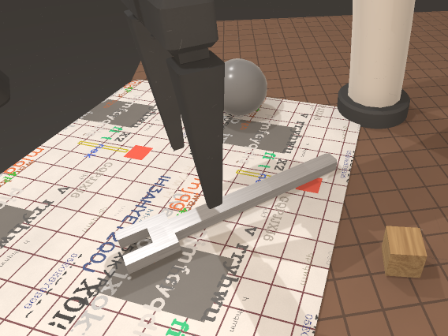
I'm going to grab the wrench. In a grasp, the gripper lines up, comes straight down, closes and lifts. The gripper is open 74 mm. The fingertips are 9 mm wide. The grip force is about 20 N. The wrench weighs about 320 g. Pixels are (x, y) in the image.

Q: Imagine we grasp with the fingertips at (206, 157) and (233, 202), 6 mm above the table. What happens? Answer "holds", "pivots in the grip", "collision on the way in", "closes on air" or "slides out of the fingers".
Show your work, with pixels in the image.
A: Way in: a finger hits the wrench at (229, 199).
Answer: collision on the way in
